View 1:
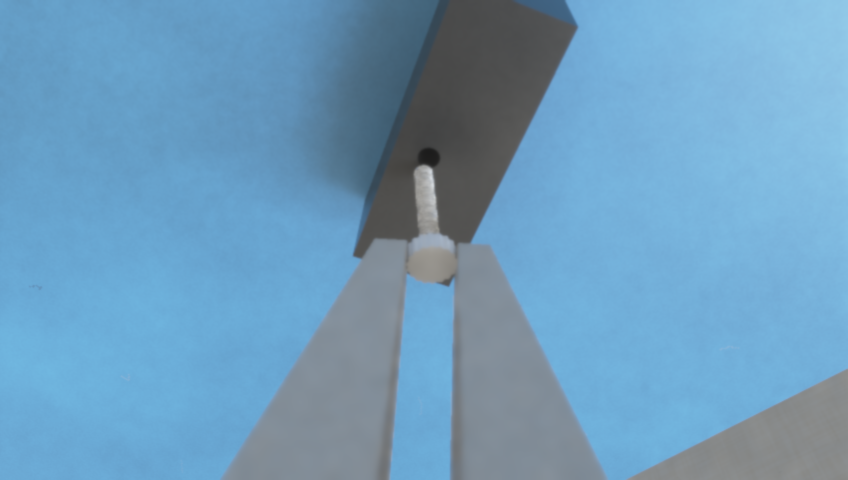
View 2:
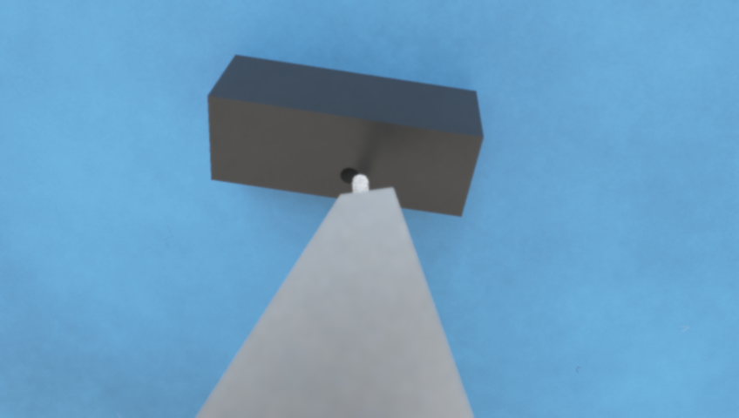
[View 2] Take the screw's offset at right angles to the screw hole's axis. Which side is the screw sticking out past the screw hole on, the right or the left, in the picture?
right
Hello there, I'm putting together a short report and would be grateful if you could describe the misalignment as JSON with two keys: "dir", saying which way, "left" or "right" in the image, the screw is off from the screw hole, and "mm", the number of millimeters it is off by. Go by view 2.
{"dir": "right", "mm": 2.9}
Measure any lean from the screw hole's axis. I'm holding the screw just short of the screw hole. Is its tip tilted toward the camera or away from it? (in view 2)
Away from the camera.
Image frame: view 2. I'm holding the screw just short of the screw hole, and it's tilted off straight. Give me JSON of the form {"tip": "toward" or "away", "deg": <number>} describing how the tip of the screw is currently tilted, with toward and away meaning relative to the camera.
{"tip": "away", "deg": 8}
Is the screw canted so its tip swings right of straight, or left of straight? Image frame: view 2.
Left
